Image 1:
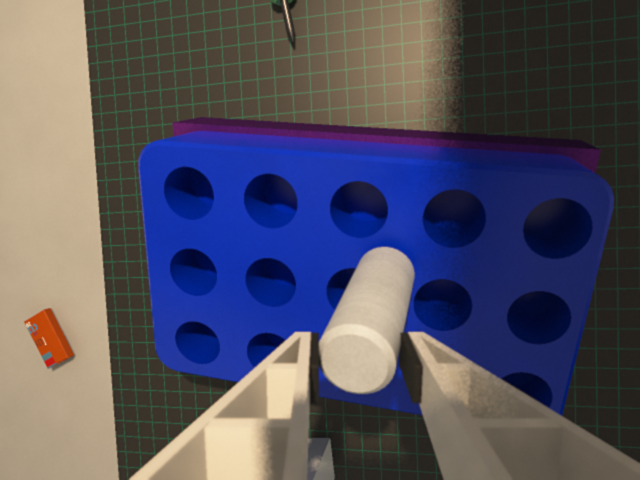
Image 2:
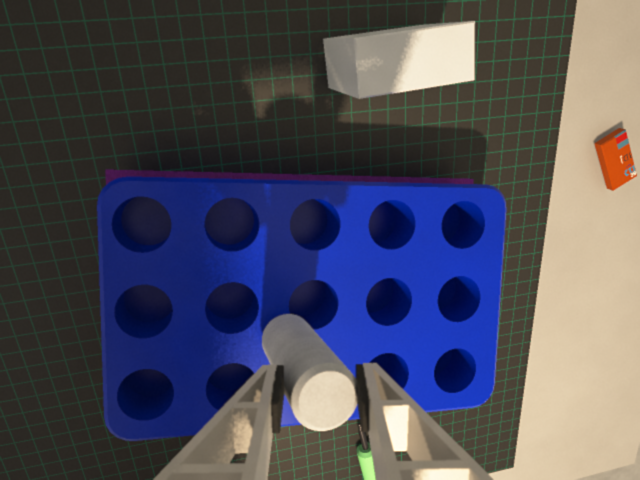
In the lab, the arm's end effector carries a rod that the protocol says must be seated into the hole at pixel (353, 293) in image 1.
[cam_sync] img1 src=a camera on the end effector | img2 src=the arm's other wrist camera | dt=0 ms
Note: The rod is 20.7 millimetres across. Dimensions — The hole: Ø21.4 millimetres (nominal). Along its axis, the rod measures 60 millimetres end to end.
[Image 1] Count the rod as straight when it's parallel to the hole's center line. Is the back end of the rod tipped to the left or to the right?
left

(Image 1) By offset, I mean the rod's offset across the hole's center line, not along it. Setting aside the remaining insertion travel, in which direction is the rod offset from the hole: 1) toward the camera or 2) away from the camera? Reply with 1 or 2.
1

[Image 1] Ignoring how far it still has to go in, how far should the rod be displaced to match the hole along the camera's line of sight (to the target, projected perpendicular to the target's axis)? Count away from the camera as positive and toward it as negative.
+14.7 mm

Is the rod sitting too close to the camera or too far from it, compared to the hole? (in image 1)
Too close

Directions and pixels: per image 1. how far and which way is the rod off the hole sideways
9.1 mm right

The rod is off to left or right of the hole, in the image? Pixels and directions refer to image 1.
Right

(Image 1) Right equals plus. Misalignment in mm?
9.1 mm
